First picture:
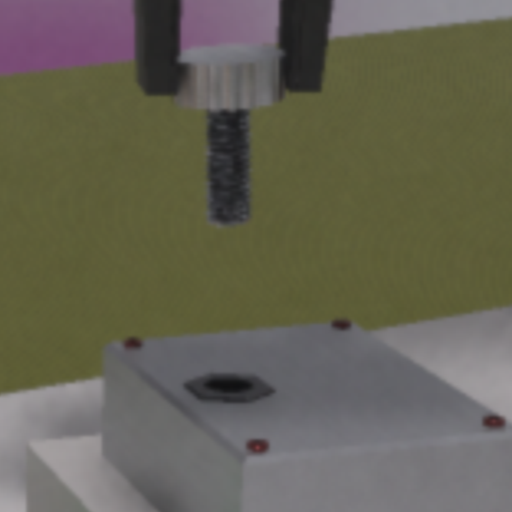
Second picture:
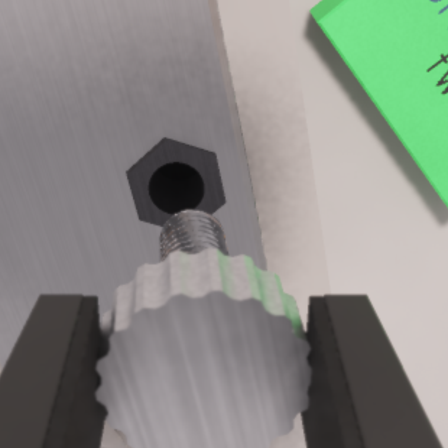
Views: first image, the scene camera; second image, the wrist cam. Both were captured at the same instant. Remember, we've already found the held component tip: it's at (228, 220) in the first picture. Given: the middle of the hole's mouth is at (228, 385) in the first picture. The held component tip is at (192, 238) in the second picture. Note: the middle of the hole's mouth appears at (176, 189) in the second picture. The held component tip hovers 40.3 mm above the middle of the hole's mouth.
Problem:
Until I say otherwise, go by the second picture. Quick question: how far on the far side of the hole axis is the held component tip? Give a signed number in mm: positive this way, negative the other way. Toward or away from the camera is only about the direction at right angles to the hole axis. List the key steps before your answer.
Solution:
The second picture: tip at (192, 238), hole at (176, 189)
The first picture: tip at (228, 220), hole at (228, 385)
Let g be the gap along the axis, d the offset away from the second picture's camera, and s the offset to the right in the second picture
s ≈ 2.9 mm
In the second picture it looks 7.2 mm out along the axis: 0.38 g + 0.92 d - 0.02 s = 7.2
In the first picture it looks 35.5 mm out along the axis: 0.95 g + 0.3 d - 0.04 s = 35.5
Solving: g = 40.2 mm, d = -8.7 mm
Final answer: -8.7
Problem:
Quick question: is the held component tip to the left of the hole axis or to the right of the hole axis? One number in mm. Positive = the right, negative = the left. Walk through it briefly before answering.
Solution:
Tip at (192, 238), hole at (176, 189)
Gap along the axis ≈ 40.3 mm
Pushed straight in, it lands at (192, 146)
Its miss has a component of 14.9 px to the right
Scale that way ≈ 5.1 px/mm
Offset = 14.9 / 5.1 = 2.9 mm
Final answer: 2.9
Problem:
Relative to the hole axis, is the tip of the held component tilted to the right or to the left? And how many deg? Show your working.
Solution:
Tip at (192, 238)
30 mm back along its center line: (203, 354)
If it were straight, that would be at (191, 354)
The difference has a component of 11.5 px to the right
At about 8.67 px/mm, that's 11.5 / 8.67 = 1.3 mm
Its back end leans asin(1.3 / 30) = 2° that way, so its tip points to the left
Final answer: 2 degrees left
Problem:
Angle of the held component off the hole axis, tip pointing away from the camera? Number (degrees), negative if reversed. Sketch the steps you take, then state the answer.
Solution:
If it were straight, the held component would be seen about 26° from end-on
It's seen about 26° from end-on
Its back end leans 26 - 26 = 0°
Final answer: 0
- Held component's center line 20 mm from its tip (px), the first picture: (228, 129)
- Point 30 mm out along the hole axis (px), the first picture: (234, 256)
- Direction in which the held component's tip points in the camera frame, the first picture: [0.07, 0.93, 0.36]
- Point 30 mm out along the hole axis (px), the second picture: (172, 259)
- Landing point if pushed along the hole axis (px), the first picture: (221, 397)
